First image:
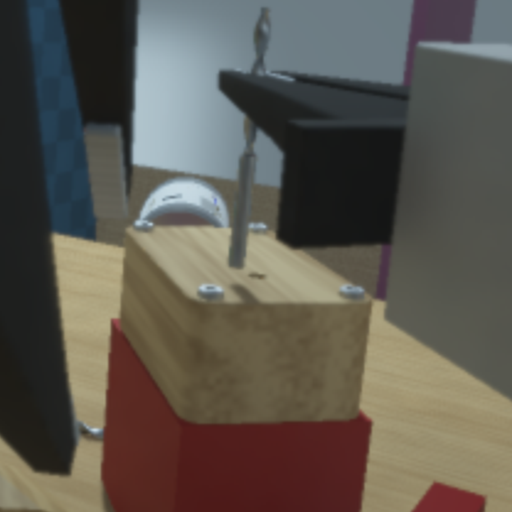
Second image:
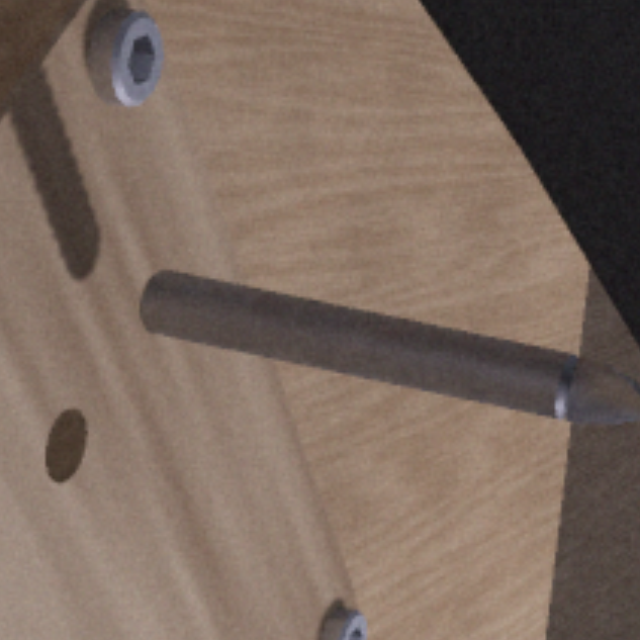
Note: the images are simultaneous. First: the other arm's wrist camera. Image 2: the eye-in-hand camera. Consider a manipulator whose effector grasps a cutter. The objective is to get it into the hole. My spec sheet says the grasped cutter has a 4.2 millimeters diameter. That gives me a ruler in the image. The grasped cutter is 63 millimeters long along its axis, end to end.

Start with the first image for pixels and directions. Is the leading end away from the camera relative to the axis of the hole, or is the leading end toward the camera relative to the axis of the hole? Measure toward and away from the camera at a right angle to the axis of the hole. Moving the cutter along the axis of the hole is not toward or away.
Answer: toward

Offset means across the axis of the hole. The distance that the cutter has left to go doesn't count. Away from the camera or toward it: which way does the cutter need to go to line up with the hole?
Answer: away

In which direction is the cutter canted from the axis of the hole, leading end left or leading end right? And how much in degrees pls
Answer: left, 1°

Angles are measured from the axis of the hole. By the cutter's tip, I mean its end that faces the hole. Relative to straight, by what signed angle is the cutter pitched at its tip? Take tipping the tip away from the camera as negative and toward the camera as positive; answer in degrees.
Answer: +3°

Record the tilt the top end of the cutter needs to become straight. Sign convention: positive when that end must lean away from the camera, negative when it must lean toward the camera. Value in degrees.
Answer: -3°

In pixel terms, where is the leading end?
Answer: (235, 267)

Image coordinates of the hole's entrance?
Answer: (257, 276)

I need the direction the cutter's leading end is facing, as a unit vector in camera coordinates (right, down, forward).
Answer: [-0.09, 0.98, 0.18]

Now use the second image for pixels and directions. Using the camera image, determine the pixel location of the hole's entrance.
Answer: (66, 445)

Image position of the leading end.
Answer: (152, 300)

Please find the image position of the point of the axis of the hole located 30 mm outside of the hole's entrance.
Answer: (512, 519)

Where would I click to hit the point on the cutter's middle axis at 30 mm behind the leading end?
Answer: (596, 392)

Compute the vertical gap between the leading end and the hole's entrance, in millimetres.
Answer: 4 mm

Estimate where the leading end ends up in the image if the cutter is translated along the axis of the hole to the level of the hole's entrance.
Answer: (97, 291)

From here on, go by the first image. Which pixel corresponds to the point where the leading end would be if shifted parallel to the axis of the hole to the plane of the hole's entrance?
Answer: (234, 282)

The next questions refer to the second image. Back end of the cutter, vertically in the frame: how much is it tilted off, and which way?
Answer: 3°, down
